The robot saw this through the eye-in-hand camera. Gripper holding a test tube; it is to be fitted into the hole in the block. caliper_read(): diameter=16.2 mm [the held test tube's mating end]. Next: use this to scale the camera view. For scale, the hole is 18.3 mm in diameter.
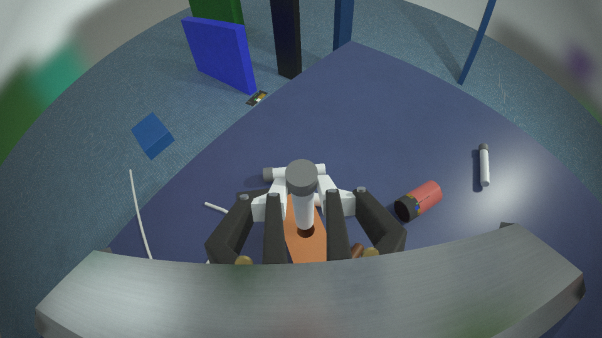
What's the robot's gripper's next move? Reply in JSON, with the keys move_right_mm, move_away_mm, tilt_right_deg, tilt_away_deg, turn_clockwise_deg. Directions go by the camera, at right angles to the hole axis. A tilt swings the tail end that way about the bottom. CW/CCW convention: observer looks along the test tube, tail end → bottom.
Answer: {"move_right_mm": 0.5, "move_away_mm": 0.7, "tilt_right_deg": 0, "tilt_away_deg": 0, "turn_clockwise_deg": 0}

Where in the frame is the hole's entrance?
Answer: [305, 229]

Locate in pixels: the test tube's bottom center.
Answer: [304, 221]

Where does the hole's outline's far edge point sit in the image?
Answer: [304, 220]

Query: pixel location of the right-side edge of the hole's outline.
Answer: [314, 228]

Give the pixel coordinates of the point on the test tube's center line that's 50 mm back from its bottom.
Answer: [302, 196]

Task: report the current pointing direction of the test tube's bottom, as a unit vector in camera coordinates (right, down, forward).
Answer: [0.04, 0.55, 0.84]

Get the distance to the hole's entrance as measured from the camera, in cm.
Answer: 23.6 cm

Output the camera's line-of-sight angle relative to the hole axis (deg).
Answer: 19°

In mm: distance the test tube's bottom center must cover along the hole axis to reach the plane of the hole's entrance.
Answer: Unclear from this far: roughly 9 to 34 mm. A closer look would settle it.
